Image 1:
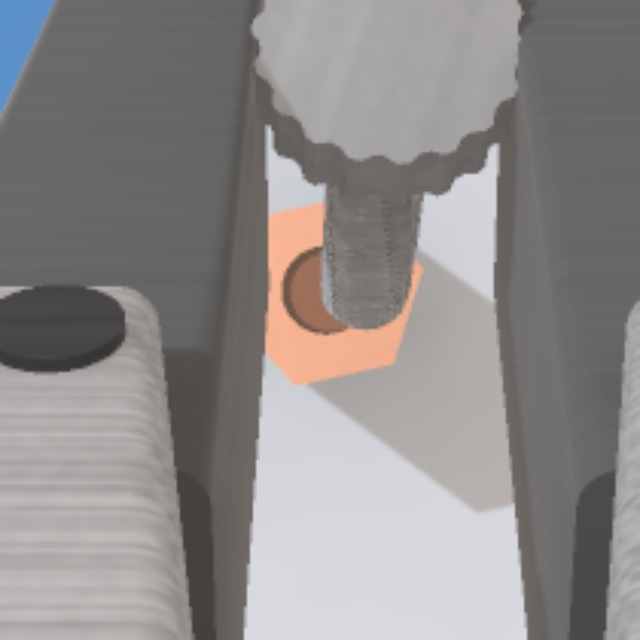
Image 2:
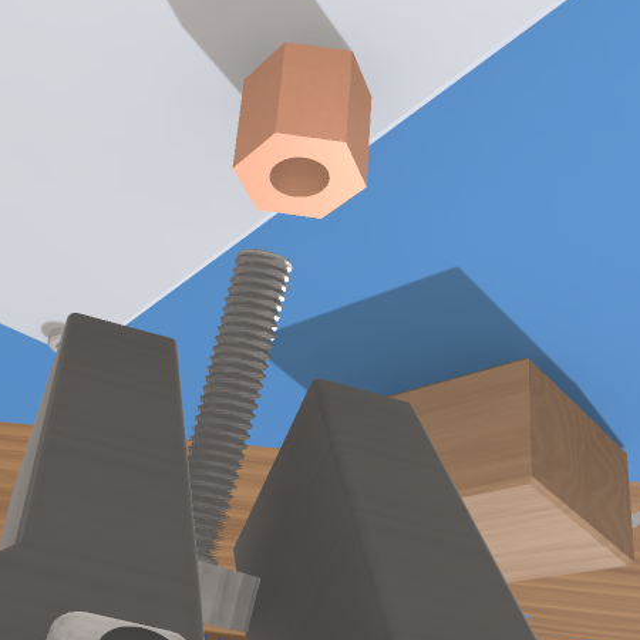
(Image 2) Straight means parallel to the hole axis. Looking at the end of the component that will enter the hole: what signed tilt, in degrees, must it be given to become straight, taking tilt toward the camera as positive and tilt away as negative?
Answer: -19°

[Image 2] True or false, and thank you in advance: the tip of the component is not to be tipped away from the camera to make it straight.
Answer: False

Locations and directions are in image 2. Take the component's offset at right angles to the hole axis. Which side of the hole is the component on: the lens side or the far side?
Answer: the lens side

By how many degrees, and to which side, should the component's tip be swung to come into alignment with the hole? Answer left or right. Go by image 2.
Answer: 8 degrees, left

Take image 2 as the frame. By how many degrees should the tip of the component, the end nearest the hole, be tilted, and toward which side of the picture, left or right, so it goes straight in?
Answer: 8° to the left

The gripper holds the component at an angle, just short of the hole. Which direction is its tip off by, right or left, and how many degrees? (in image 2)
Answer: Right, 8 degrees

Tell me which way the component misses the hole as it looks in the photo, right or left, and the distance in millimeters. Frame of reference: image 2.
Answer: Left, 2.2 millimeters
